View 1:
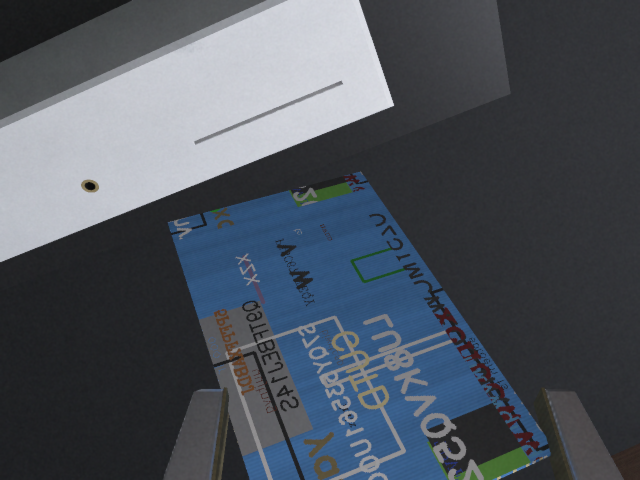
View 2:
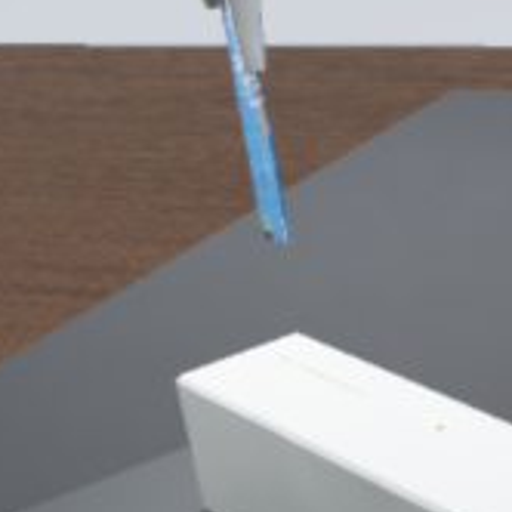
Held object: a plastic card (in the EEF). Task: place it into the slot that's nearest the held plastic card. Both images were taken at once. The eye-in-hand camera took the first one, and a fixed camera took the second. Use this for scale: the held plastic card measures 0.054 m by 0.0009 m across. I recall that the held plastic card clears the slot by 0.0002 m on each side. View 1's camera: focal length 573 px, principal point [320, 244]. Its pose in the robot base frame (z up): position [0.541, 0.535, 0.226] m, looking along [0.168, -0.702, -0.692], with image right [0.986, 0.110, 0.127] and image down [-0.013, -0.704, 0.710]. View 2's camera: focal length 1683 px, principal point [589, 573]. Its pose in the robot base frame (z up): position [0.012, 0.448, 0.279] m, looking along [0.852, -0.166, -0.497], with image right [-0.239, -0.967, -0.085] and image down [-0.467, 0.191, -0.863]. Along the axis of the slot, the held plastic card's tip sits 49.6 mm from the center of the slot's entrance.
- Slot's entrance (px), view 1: [266, 113]
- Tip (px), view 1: [268, 196]
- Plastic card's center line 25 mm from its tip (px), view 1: [302, 262]
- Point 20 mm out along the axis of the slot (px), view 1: [270, 149]
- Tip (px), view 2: [277, 240]
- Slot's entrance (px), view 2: [319, 374]
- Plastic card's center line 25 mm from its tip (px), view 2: [262, 161]
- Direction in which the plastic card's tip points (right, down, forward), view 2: [0.14, 0.95, 0.26]
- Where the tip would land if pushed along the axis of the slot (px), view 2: [303, 380]
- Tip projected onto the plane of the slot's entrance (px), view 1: [258, 97]

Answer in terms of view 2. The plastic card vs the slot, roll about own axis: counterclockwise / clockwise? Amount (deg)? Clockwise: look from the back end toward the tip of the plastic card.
Clockwise, 21 degrees

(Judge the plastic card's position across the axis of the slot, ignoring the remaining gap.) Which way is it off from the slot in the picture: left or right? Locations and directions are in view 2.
Left

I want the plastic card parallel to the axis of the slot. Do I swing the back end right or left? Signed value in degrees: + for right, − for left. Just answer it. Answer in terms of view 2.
0

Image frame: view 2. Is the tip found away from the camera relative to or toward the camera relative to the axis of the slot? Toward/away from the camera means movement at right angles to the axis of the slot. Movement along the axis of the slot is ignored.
Toward

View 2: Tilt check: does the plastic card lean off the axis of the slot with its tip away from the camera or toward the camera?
Toward

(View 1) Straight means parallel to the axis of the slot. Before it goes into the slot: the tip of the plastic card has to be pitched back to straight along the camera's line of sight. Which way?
Away from the lens

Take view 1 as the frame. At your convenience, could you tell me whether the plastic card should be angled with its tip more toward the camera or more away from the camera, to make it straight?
Away

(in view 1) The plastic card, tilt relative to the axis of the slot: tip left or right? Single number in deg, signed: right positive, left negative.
-15

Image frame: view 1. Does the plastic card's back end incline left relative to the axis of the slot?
No
